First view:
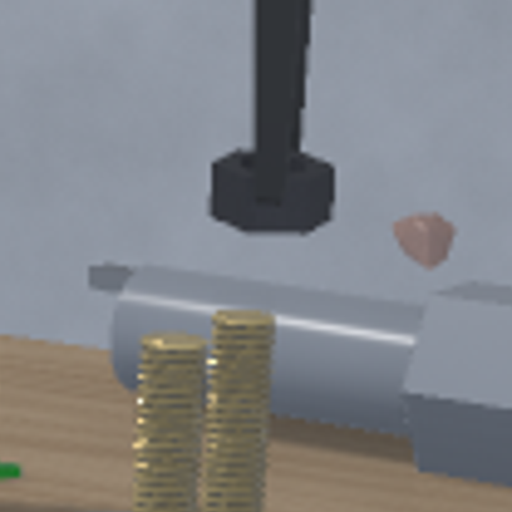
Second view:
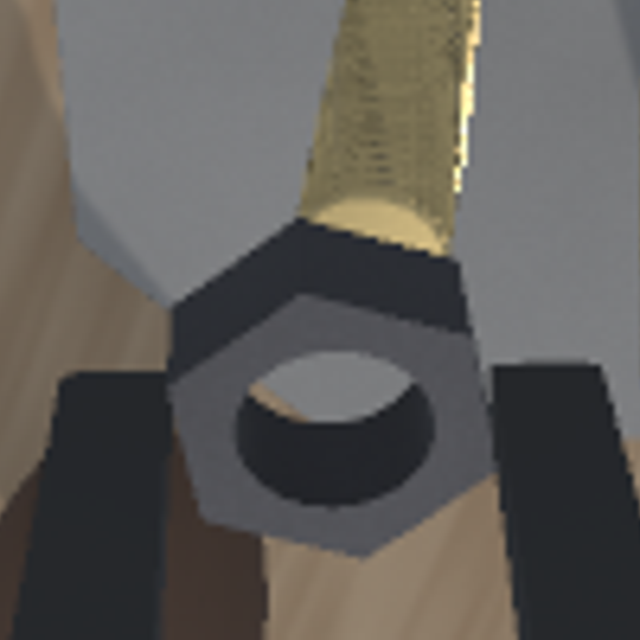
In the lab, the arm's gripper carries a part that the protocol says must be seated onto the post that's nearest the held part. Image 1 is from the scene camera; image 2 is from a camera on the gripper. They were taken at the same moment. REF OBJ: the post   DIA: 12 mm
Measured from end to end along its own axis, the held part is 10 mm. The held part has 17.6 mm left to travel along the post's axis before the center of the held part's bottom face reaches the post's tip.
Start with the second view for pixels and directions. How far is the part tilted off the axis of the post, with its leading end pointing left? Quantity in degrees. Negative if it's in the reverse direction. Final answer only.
7.7

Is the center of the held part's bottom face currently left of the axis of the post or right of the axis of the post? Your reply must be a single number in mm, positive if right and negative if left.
-2

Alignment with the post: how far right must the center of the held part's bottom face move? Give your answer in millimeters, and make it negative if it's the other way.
2

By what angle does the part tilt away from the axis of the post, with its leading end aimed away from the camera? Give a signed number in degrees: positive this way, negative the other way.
1.8

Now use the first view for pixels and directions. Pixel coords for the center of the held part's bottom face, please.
[271, 218]

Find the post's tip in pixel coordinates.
[244, 315]

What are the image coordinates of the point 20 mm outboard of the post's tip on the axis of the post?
[250, 205]

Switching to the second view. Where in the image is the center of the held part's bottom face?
[328, 348]

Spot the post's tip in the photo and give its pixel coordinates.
[369, 261]

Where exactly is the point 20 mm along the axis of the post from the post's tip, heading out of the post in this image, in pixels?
[342, 411]

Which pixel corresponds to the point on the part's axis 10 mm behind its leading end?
[334, 429]

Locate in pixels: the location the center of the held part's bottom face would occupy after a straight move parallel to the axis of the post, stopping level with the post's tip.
[353, 220]

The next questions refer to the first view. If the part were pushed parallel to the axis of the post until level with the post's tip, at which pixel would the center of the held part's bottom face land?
[265, 315]

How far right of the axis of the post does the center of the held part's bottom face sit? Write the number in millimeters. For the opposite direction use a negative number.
4

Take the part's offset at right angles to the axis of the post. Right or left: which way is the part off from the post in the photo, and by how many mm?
Right, 4 mm
